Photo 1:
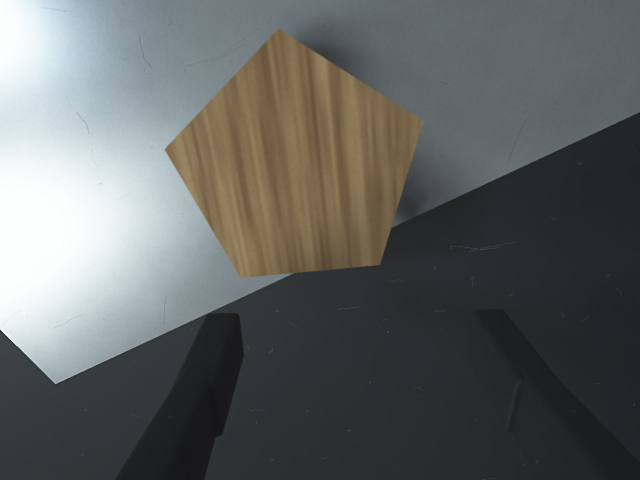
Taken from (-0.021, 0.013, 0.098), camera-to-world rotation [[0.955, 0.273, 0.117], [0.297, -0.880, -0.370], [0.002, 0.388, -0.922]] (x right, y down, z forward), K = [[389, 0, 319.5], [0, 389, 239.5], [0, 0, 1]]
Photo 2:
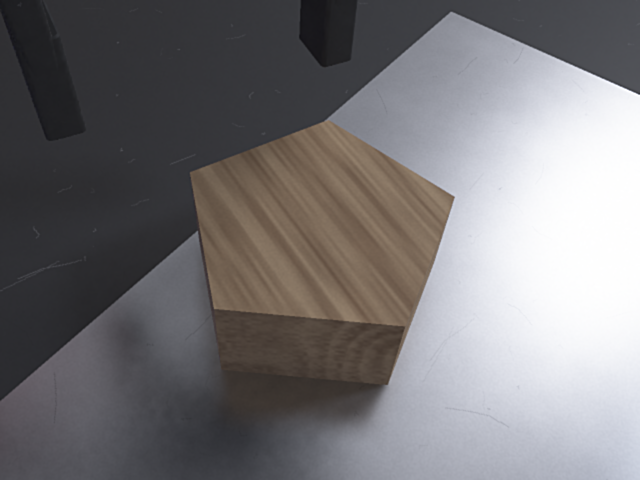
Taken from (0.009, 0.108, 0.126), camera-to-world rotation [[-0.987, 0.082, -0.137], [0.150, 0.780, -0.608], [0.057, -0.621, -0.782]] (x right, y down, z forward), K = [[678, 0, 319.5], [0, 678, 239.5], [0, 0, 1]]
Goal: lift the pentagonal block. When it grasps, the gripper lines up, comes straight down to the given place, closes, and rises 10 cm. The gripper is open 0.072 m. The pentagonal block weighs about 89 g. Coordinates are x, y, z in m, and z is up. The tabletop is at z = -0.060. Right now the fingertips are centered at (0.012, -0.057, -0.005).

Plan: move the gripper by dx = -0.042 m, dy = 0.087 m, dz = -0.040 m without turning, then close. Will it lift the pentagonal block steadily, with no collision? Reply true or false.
false

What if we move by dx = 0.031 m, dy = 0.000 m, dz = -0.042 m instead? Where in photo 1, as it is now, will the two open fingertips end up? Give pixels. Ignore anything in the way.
(330, 293) and (498, 290)

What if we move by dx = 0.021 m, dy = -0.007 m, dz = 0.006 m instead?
(298, 381) and (524, 378)
